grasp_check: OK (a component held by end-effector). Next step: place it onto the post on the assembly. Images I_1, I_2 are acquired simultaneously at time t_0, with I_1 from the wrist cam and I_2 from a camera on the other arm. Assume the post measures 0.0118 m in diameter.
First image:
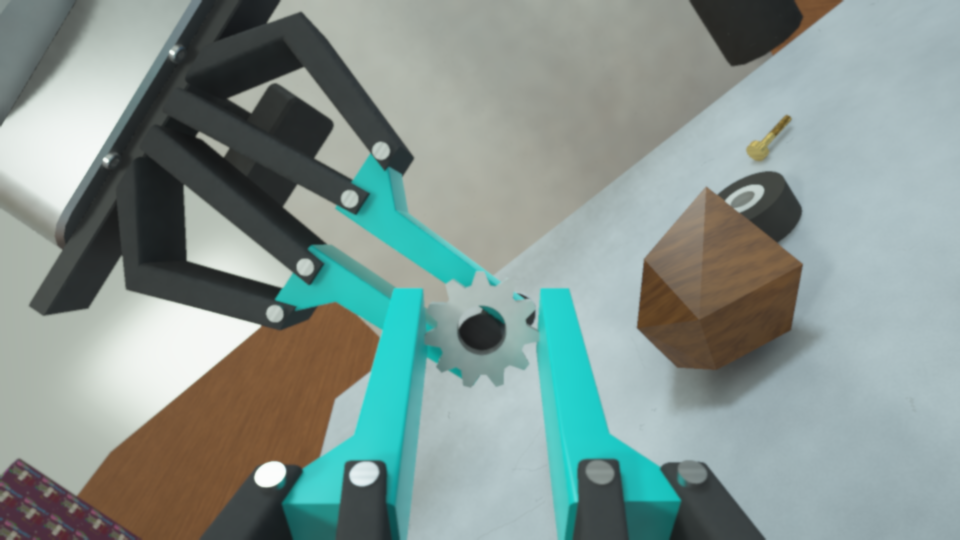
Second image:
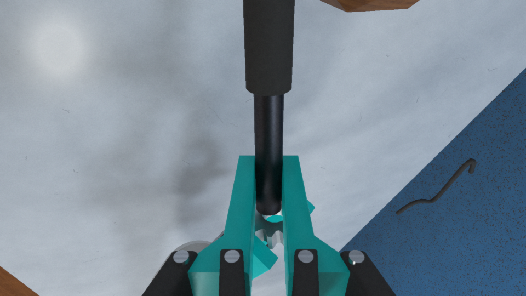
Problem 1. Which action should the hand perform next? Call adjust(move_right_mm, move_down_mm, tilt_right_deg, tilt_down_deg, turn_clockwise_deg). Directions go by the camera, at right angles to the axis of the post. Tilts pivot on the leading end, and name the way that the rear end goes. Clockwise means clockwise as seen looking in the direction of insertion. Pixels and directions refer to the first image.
adjust(-0.9, 2.9, -8, -1, 0)
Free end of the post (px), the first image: [479, 337]
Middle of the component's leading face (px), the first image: [481, 326]
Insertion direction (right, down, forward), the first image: [0.13, 0.01, 0.99]
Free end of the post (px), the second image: [268, 207]
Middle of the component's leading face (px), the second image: [275, 212]
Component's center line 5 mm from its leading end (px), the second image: [275, 219]
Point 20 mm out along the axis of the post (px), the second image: [268, 239]
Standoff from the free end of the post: 0.22 cm
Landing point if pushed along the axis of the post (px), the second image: [275, 208]
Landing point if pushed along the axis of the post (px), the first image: [483, 326]
